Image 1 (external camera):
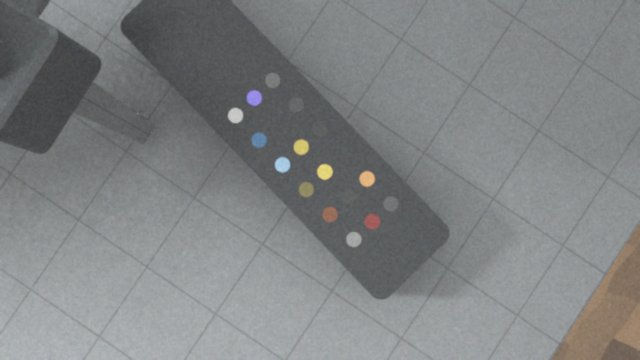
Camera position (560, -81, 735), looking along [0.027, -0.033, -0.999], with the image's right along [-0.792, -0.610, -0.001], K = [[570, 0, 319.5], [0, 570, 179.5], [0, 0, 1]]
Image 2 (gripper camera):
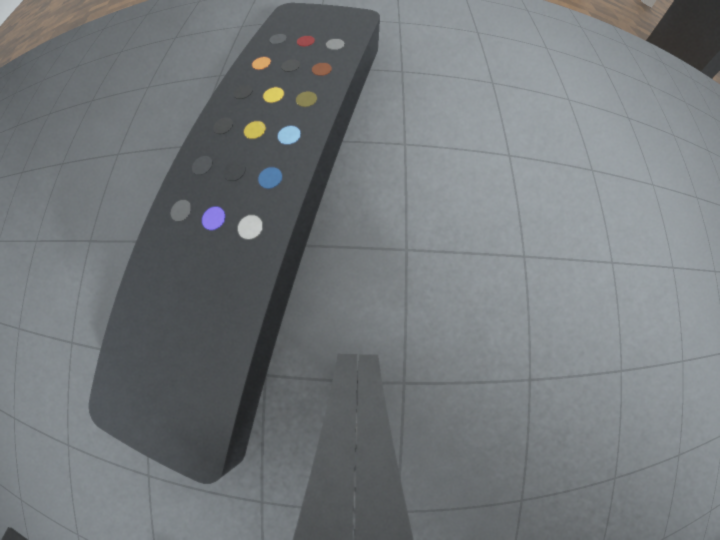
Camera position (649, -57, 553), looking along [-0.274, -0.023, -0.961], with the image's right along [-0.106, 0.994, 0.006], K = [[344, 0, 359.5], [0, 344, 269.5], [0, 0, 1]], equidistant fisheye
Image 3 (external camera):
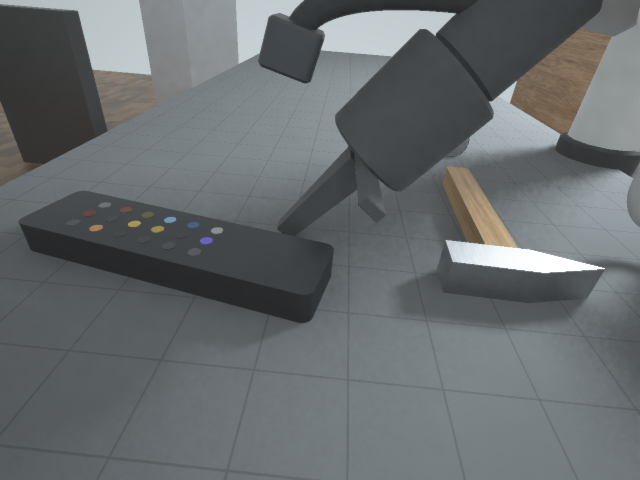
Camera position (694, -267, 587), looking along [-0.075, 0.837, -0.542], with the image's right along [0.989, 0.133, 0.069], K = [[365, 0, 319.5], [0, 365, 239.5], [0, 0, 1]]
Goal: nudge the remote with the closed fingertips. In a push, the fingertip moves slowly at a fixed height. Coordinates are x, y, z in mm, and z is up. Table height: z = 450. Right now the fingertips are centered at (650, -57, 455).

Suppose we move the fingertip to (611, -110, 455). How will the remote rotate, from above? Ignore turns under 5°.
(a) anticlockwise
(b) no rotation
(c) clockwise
c

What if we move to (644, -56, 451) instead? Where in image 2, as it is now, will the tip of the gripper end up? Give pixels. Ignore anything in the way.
(361, 347)

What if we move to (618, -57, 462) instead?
(369, 253)

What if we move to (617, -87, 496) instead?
(226, 178)
